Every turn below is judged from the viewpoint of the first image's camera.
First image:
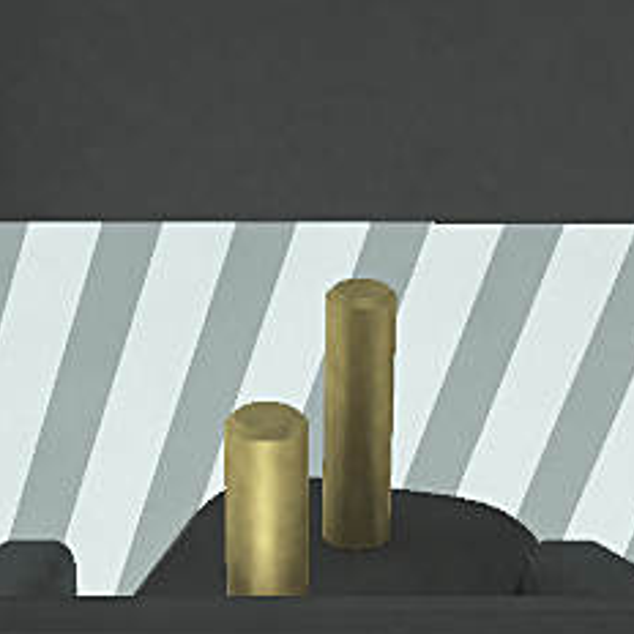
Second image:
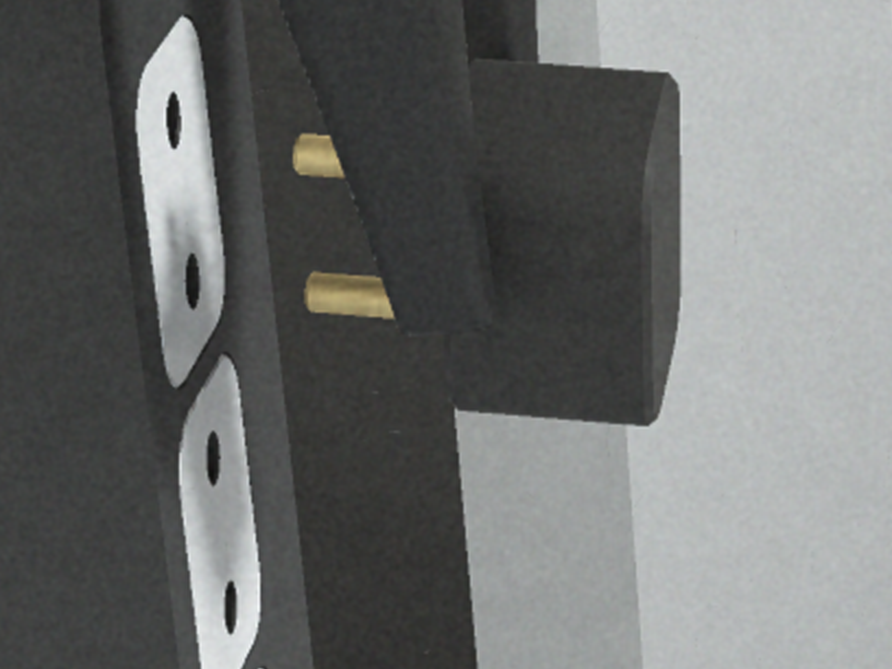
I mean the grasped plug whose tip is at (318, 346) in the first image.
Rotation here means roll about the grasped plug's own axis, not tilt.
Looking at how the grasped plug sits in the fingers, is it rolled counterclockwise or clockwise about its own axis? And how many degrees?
17° clockwise
